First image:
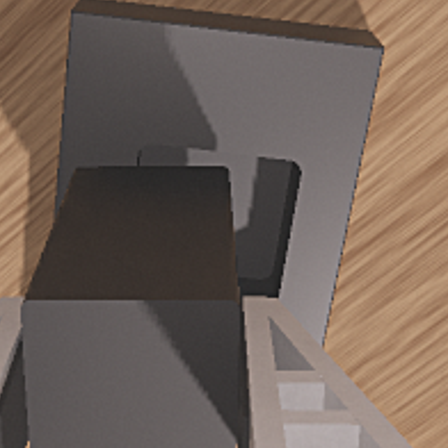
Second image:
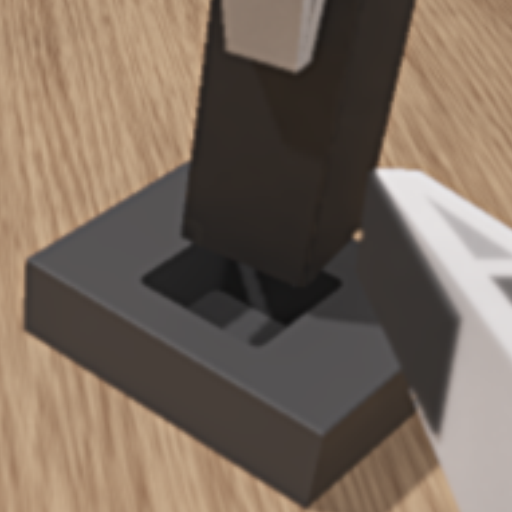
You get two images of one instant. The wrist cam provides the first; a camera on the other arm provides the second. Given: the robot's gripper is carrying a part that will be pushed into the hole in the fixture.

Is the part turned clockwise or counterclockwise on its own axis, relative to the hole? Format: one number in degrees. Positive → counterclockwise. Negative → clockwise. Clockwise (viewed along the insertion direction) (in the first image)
7
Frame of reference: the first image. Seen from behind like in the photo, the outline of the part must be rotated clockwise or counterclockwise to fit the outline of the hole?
clockwise
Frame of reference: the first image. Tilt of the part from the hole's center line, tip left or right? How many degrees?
0°
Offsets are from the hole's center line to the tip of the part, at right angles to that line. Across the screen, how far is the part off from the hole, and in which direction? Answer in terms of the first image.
10.5 mm to the left
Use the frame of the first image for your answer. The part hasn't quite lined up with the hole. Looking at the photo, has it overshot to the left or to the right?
It has overshot to the left.
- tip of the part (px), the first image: (151, 241)
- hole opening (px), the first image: (209, 230)
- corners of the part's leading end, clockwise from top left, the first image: (72, 166), (229, 165), (227, 311), (79, 311)
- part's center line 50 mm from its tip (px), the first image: (137, 351)
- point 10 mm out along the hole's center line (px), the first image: (209, 247)
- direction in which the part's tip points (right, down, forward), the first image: [0.07, -0.44, 0.89]
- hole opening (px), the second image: (241, 281)
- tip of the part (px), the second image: (272, 229)
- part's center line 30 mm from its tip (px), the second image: (295, 100)
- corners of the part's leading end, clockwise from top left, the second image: (177, 236), (245, 176), (367, 222), (303, 289)
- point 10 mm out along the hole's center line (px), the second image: (247, 241)
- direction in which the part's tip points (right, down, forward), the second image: [0.02, 0.78, 0.62]
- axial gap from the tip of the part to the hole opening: 7.1 mm
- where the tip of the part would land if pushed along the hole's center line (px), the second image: (267, 257)
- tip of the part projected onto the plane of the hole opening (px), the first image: (153, 229)
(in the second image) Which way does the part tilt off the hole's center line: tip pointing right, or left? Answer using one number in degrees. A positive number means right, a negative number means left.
0
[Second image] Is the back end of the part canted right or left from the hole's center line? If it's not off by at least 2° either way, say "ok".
ok
